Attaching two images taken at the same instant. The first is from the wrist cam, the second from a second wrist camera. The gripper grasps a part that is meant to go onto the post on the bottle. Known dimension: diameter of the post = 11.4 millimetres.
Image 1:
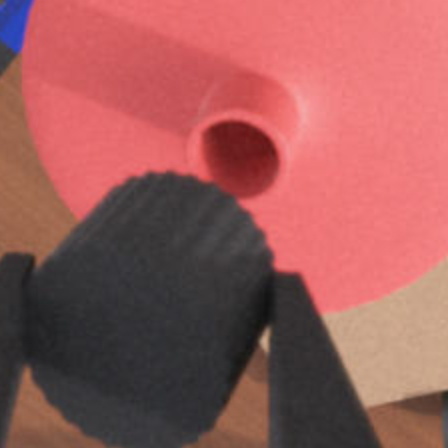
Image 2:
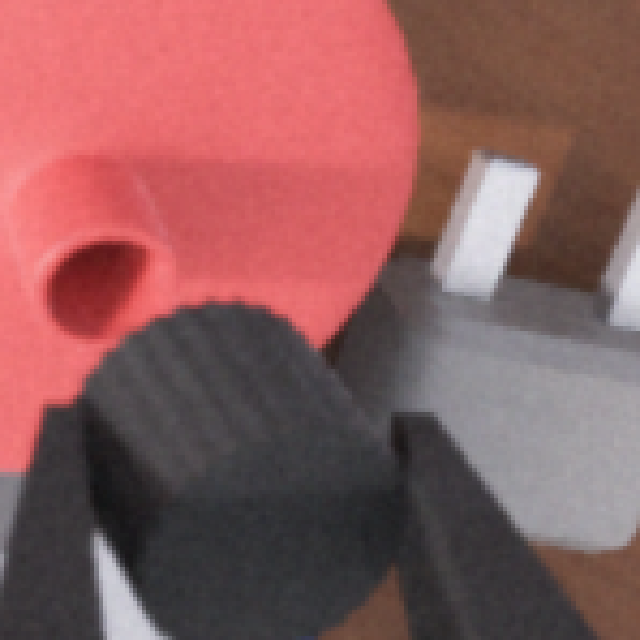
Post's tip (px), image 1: [236, 160]
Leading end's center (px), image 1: [180, 264]
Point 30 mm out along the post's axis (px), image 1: [174, 336]
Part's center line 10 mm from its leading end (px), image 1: [137, 326]
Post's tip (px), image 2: [105, 290]
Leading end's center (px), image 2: [191, 412]
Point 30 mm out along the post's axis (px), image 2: [205, 568]
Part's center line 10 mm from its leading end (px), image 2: [252, 509]
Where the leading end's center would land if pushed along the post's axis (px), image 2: [135, 266]
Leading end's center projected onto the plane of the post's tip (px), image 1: [215, 174]
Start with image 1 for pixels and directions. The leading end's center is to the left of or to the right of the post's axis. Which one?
Left
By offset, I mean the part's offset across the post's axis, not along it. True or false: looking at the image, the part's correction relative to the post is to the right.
True
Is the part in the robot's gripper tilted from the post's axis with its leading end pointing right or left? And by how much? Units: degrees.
Right, 9 degrees
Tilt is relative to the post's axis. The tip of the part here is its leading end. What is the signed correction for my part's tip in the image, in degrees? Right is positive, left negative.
-9°
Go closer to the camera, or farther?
Closer.
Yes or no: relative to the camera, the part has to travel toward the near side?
Yes
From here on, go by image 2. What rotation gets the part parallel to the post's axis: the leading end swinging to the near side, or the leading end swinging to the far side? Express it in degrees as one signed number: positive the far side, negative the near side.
4
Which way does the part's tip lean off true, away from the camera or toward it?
Toward
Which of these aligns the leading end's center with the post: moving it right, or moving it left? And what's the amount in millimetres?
Left, 3 mm
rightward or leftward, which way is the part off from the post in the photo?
rightward
